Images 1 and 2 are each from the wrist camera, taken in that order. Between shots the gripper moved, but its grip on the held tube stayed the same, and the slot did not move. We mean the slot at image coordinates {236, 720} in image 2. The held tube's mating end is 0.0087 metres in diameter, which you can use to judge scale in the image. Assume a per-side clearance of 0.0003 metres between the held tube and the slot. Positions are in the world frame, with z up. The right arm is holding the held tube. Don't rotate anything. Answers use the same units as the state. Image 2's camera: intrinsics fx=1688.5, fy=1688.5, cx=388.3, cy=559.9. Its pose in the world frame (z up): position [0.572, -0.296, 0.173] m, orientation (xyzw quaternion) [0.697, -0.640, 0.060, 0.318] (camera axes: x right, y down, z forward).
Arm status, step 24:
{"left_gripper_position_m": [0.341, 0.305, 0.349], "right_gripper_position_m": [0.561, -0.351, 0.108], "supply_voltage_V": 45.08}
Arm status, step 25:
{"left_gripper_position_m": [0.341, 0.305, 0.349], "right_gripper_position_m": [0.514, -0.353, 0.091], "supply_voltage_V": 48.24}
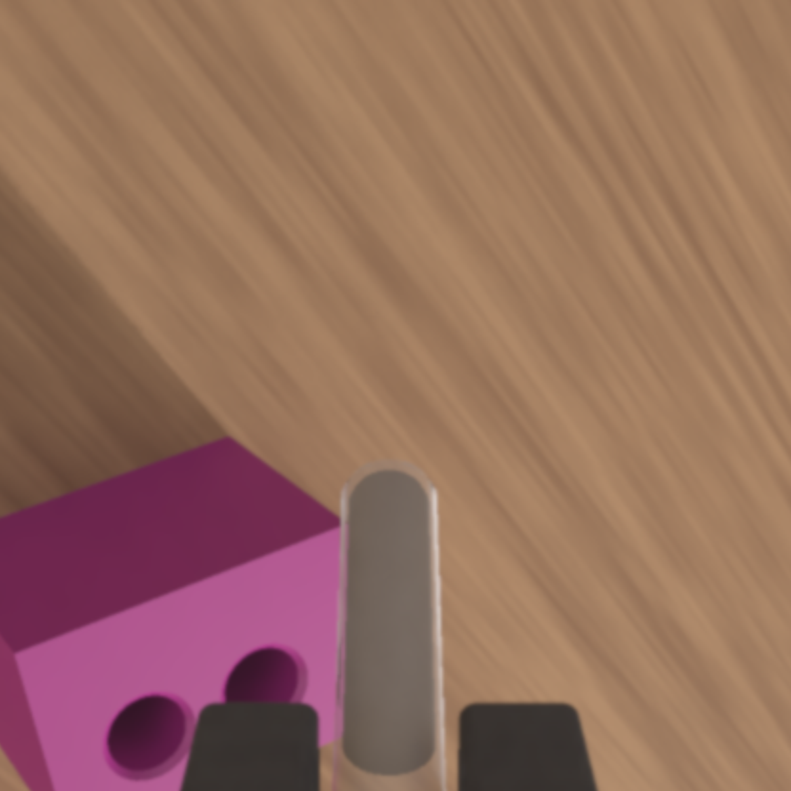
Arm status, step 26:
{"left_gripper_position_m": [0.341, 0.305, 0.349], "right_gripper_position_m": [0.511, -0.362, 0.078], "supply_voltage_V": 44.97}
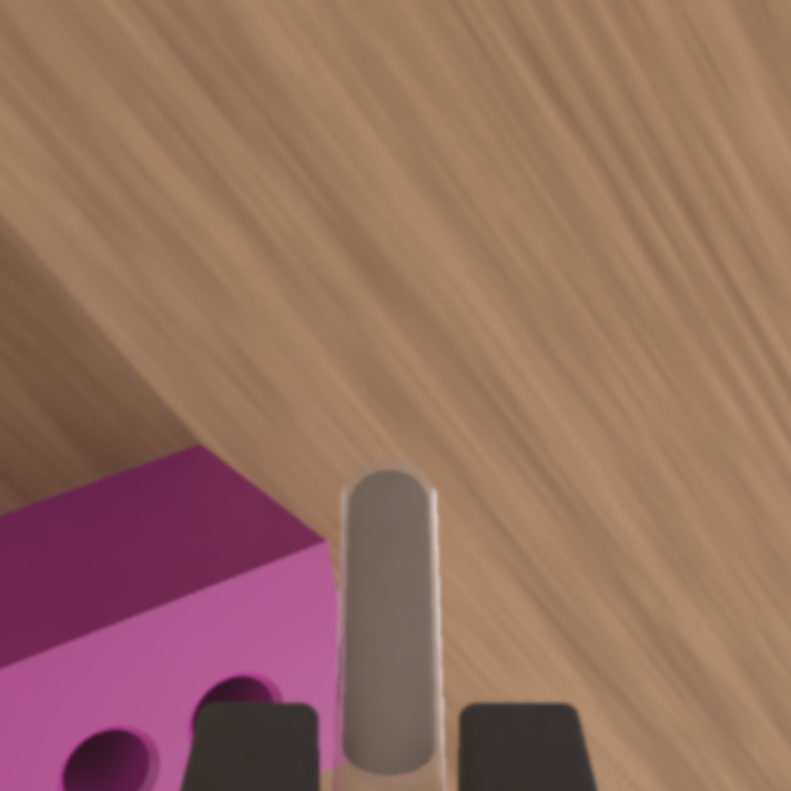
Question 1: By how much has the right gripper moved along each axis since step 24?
[-0.050, -0.011, -0.030]
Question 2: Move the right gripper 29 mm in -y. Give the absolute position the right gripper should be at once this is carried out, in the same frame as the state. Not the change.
[0.511, -0.391, 0.078]
